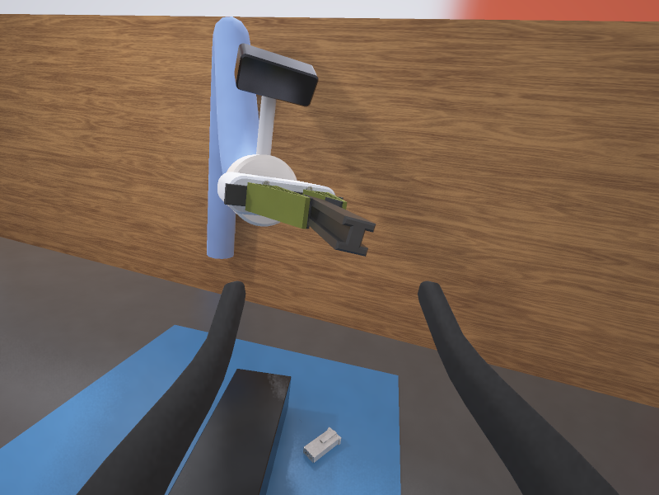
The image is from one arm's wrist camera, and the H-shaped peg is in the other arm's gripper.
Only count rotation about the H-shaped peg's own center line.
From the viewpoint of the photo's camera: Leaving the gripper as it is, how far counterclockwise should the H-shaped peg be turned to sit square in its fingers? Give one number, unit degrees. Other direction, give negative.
8
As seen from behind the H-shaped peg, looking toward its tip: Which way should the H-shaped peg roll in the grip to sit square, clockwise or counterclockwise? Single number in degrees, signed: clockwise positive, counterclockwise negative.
8
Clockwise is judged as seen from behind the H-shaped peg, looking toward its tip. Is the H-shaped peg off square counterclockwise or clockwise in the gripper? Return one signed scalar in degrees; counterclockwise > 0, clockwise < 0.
8
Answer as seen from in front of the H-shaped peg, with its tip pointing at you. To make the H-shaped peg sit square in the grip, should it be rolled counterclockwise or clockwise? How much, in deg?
8° counterclockwise
